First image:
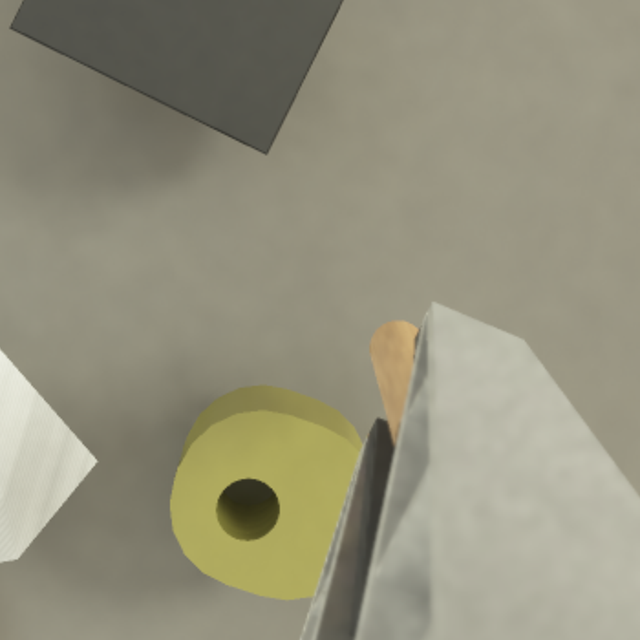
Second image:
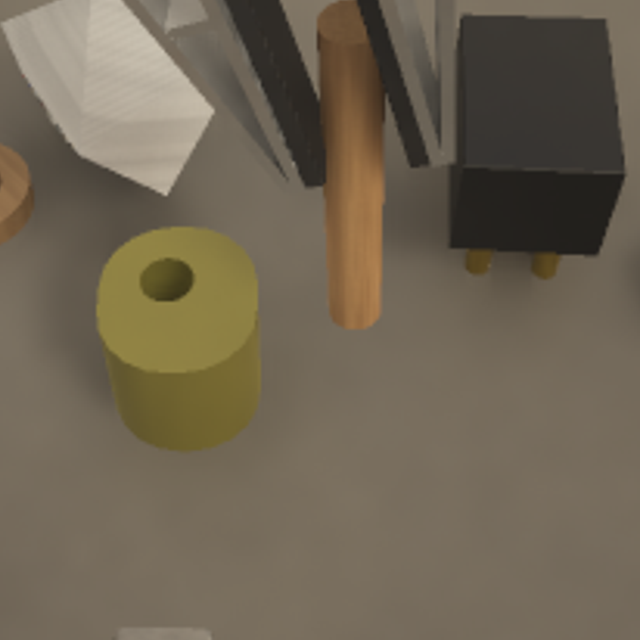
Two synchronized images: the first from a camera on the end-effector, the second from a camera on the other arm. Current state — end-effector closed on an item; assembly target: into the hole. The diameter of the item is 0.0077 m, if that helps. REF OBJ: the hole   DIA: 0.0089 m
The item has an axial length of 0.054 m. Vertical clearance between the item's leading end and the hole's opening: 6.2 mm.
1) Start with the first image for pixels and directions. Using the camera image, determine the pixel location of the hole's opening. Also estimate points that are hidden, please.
(248, 509)

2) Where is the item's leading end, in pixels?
(397, 348)

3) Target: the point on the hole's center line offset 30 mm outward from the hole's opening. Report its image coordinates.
(245, 566)

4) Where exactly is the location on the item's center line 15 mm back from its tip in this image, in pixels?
(405, 368)

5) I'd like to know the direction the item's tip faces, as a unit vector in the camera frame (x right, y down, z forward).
[-0.12, -0.10, 0.99]

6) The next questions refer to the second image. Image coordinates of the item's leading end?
(354, 308)

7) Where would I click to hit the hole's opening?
(166, 279)

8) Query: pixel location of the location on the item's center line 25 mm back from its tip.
(353, 196)

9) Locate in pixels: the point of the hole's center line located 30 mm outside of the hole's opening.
(148, 148)

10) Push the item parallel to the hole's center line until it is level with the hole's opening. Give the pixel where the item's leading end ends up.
(352, 332)

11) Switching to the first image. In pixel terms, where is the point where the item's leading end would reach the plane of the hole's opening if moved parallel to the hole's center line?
(393, 342)

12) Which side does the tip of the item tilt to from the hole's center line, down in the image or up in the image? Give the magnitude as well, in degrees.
3 degrees up

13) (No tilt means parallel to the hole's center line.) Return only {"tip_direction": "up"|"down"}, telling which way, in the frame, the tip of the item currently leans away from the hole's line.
{"tip_direction": "up"}

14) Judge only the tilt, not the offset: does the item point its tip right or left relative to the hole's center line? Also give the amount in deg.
1 degree right

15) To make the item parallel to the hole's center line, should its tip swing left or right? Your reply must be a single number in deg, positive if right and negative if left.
-1

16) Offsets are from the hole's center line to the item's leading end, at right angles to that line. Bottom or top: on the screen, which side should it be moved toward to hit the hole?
bottom

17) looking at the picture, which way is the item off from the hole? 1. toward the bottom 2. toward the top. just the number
2

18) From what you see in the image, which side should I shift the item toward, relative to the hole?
The left
